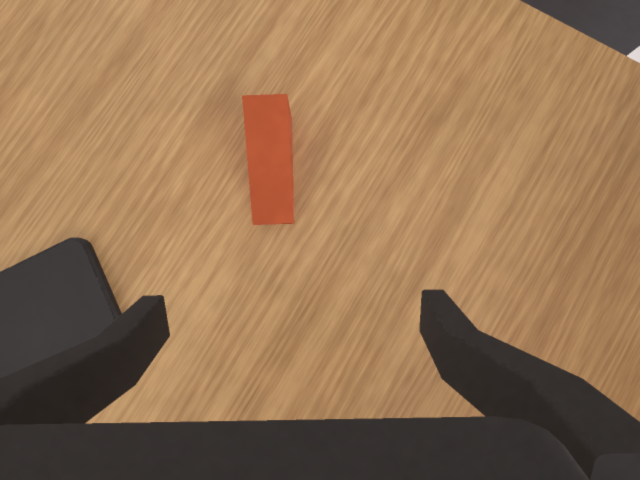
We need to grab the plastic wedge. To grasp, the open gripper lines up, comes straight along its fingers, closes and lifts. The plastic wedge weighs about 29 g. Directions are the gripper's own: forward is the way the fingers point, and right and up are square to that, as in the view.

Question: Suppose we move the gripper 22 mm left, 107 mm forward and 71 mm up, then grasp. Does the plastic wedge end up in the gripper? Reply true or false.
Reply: true

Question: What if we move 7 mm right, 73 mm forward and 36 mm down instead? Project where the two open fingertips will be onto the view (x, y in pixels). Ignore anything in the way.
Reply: [234, 309] and [399, 306]

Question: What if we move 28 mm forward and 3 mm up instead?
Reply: [189, 281] and [405, 277]
